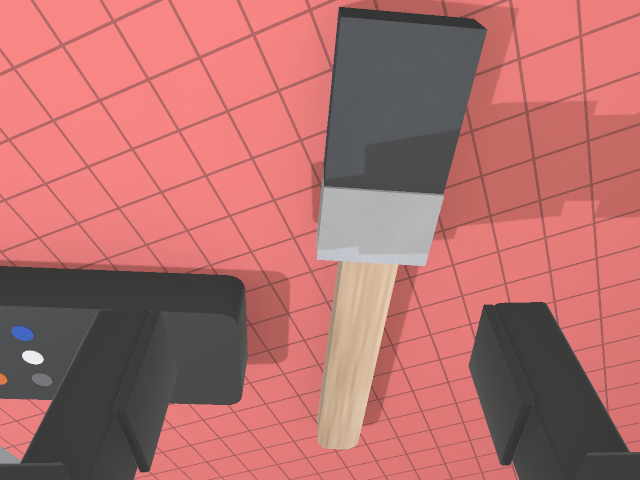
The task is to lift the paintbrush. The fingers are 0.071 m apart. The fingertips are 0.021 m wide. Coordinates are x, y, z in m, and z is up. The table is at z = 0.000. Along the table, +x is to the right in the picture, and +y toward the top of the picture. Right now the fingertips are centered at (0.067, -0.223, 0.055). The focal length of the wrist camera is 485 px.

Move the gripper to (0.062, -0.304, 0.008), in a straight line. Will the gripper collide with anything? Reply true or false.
true
